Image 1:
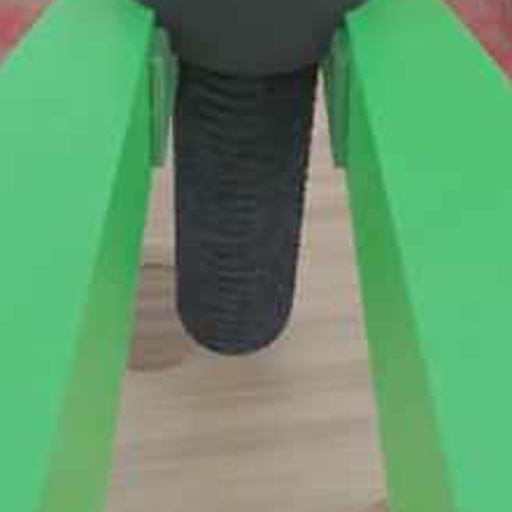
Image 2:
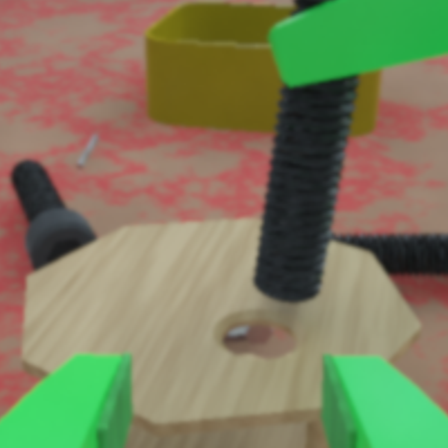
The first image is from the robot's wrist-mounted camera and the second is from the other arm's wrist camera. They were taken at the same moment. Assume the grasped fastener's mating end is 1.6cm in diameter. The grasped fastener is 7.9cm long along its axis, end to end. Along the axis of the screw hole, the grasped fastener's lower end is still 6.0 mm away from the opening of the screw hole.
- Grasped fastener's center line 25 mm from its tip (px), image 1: (239, 197)
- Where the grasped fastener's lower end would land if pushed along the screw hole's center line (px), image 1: (234, 326)
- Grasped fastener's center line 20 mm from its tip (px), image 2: (299, 205)
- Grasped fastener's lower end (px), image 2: (286, 286)
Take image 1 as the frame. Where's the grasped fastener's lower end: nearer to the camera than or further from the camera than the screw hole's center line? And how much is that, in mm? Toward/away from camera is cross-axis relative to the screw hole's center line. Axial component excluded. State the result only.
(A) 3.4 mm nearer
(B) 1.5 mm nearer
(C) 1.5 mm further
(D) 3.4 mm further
A
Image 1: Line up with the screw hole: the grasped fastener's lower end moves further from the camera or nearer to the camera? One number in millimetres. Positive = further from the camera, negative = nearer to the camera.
3.4
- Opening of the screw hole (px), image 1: (149, 309)
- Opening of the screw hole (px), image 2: (259, 333)
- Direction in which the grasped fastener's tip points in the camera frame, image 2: [-0.11, 0.88, 0.47]
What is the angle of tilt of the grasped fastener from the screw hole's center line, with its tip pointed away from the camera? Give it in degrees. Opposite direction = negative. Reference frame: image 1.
5
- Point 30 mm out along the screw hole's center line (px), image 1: (138, 168)
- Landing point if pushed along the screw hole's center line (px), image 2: (285, 309)
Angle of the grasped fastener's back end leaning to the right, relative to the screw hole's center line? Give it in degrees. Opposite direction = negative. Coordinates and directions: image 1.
1
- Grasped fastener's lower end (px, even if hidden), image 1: (234, 300)
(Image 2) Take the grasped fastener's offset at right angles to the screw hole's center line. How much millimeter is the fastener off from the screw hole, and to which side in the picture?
5.5 mm to the right
